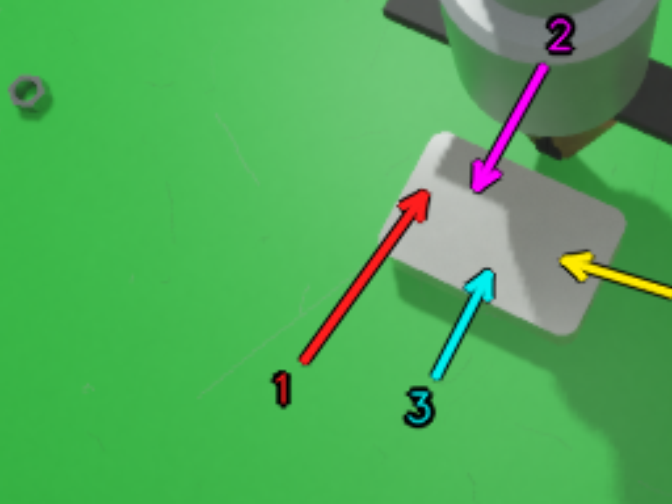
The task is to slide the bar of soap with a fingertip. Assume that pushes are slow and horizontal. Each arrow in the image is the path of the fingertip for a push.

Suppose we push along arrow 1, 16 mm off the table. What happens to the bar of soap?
It slides, and turns clockwise by about 30° (seen from above).

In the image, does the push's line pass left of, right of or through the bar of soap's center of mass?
Left of it

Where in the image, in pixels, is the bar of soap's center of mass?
[504, 239]

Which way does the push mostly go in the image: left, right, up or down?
up

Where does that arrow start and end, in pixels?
From [304, 360] to [423, 195]
